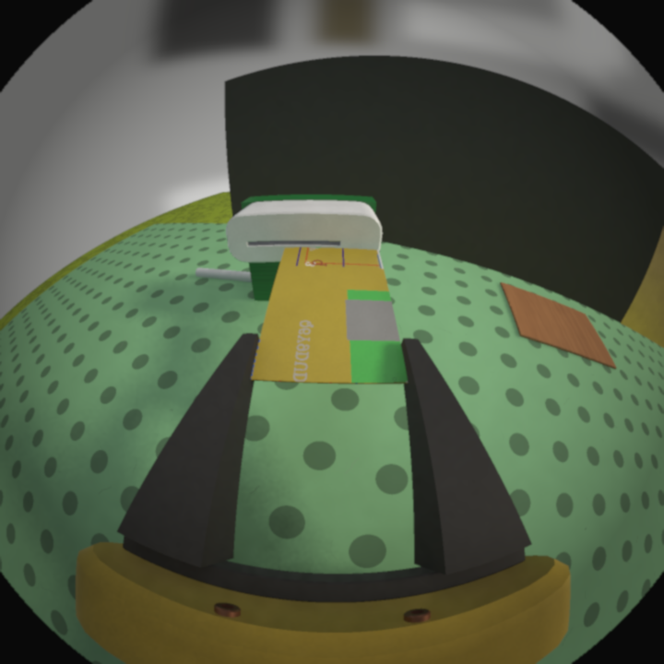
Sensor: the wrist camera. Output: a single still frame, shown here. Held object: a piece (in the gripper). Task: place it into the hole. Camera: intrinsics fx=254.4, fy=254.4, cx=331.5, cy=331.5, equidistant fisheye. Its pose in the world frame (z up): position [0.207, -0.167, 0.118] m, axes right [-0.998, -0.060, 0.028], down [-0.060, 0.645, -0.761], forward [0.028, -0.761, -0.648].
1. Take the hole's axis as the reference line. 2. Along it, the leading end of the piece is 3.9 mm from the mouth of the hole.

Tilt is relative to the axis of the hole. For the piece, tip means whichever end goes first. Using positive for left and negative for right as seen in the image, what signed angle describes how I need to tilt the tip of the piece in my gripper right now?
-2°
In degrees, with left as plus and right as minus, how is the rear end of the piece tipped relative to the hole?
-2°
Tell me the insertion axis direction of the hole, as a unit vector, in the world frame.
[0.05, -1.00, 0.00]
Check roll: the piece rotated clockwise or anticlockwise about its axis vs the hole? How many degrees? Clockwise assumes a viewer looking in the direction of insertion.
0°
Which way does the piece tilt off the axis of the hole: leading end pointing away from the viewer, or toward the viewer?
Toward
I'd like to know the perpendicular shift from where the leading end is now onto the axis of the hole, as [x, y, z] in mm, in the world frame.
[23.1, 1.1, 1.5]
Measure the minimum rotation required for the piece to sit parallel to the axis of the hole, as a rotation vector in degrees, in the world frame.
[9, 0, -1]
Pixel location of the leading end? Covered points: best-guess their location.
(331, 248)
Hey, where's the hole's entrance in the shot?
(292, 242)
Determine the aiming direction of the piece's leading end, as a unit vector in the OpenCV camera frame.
[0.01, -0.75, 0.66]
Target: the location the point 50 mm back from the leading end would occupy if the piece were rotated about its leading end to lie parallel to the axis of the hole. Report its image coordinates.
(330, 293)
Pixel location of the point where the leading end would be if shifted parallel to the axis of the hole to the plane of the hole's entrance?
(331, 245)
